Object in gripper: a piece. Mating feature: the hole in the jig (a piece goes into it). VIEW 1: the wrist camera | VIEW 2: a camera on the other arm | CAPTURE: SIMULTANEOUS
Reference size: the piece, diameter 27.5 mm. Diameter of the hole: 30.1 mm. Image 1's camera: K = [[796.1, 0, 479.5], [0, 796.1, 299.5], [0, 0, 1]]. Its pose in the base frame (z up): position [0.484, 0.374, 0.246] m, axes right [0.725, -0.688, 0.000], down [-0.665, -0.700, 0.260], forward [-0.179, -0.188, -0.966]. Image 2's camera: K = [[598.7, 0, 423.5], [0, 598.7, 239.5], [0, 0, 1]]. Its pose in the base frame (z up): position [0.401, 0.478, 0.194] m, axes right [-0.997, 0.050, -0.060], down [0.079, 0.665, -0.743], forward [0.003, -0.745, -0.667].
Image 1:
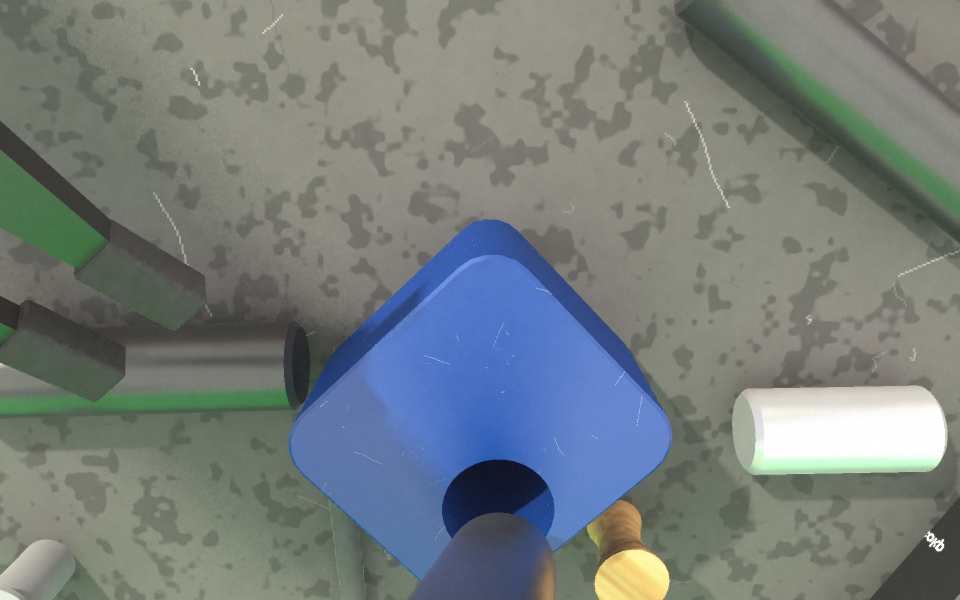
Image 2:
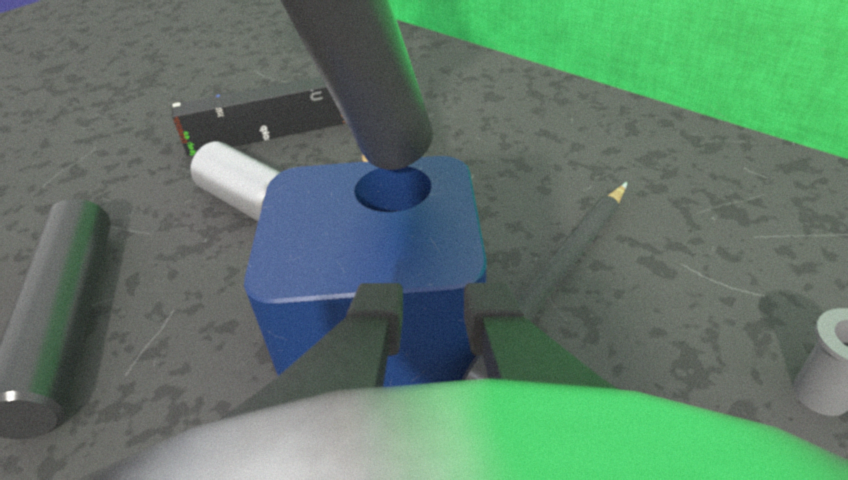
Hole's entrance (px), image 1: (498, 510)
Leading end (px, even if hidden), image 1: (500, 568)
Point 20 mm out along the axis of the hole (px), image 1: (500, 553)
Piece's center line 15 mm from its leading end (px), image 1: (495, 582)
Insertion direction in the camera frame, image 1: [0.00, -0.26, 0.97]
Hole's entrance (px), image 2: (392, 187)
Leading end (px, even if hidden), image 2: (397, 141)
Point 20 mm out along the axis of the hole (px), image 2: (387, 143)
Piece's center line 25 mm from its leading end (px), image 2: (378, 97)
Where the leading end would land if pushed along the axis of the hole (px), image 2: (402, 180)
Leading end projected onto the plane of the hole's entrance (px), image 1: (498, 528)

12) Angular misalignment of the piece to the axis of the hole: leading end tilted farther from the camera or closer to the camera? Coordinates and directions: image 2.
Farther

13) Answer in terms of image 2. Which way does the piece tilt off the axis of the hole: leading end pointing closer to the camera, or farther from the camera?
Farther

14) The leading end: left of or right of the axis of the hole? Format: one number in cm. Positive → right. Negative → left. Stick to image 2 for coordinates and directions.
0.38

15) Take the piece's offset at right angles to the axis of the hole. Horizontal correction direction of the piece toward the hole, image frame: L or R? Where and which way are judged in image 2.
L

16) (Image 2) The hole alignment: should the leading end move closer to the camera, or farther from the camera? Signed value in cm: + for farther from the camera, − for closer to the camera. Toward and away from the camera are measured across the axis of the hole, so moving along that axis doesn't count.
-0.39

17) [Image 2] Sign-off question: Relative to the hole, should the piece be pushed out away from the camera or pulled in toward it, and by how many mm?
In toward the camera, 3.9 mm

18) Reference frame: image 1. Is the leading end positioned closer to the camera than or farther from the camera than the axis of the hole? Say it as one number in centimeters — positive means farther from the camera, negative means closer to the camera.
0.55
